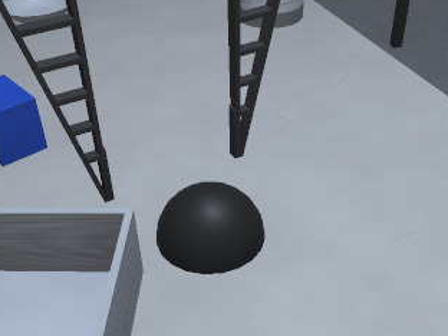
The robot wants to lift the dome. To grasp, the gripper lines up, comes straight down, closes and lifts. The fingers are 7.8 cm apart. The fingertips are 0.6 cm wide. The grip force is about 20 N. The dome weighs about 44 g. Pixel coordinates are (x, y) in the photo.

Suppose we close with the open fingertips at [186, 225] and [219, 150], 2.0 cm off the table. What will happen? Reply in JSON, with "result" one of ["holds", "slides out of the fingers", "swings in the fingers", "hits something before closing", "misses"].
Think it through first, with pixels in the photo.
Way in: a finger hits the dome at [189, 217].
Answer: {"result": "hits something before closing"}
